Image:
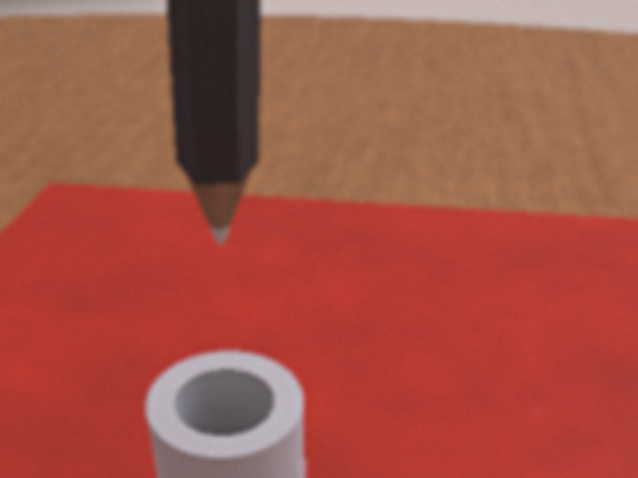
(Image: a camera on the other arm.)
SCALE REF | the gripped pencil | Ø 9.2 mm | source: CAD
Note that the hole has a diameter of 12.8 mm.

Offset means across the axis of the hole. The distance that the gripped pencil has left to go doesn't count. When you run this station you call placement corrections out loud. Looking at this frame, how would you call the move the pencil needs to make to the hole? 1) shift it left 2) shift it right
1

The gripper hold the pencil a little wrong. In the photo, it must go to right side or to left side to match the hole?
Left side

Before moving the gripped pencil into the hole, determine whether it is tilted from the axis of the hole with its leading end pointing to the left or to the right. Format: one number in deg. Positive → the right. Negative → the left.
-1

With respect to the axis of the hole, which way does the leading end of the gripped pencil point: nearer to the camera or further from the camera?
further

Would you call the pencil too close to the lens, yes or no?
No

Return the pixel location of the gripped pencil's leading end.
(220, 240)

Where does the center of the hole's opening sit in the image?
(224, 400)

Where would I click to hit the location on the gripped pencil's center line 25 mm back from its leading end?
(214, 49)

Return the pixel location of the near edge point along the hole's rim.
(227, 436)

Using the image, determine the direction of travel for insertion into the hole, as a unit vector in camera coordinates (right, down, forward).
[0.00, 0.88, 0.47]

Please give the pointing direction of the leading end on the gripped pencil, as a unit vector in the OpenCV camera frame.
[-0.04, 0.79, 0.61]

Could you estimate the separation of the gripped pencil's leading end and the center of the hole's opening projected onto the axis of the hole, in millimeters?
21 mm

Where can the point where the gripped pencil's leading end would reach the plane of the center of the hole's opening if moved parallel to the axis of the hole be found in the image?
(229, 374)

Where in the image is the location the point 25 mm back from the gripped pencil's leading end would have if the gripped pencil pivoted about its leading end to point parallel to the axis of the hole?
(209, 33)

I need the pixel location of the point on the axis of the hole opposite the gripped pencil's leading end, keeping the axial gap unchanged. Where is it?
(213, 264)

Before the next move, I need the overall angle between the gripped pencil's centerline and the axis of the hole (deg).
10°
